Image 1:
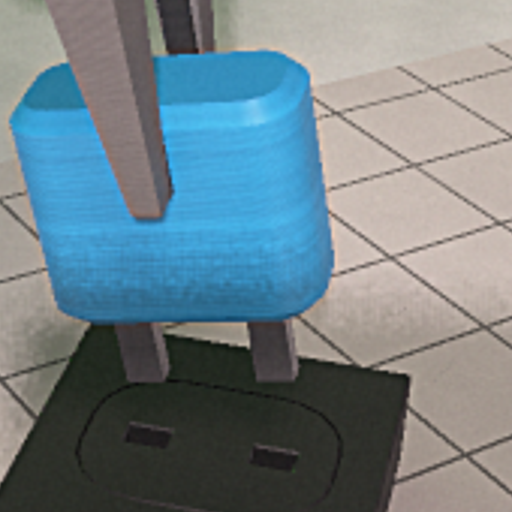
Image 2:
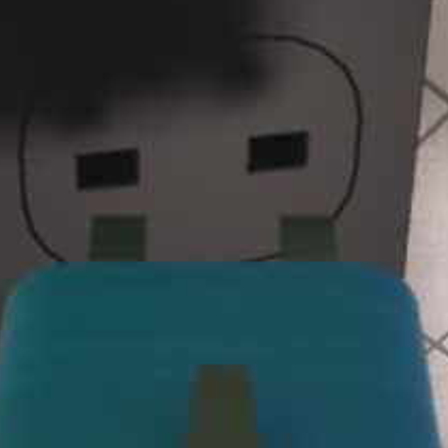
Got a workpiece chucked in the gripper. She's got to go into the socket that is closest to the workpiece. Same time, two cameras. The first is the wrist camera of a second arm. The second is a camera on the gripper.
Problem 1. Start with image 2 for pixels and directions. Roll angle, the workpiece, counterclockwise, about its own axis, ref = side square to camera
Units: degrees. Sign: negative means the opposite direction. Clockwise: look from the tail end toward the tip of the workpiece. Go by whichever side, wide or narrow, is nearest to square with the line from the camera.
1

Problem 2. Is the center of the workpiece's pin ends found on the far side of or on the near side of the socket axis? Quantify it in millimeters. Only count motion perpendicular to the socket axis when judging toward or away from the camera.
near side, 0.4 mm

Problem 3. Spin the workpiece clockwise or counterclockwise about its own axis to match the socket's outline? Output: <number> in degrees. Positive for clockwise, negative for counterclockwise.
1

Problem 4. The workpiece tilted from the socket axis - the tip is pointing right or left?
right
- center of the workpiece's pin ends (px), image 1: [213, 376]
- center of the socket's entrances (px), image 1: [210, 446]
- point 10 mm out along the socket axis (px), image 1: [213, 398]
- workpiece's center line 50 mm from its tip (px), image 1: [159, 100]
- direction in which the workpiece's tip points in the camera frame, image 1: [0.15, 0.80, 0.58]
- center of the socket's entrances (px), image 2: [193, 161]
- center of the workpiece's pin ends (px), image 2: [213, 225]
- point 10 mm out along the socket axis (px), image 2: [208, 207]
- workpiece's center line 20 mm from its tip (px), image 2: [212, 345]
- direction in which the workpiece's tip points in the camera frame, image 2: [0.00, -0.56, 0.83]
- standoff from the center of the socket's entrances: 14.2 mm
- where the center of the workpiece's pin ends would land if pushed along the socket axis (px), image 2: [191, 159]
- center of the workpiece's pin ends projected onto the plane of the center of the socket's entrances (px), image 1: [209, 445]

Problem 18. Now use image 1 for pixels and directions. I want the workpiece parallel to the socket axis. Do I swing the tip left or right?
left

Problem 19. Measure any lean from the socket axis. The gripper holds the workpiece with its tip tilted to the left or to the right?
The tip is tilted to the right.
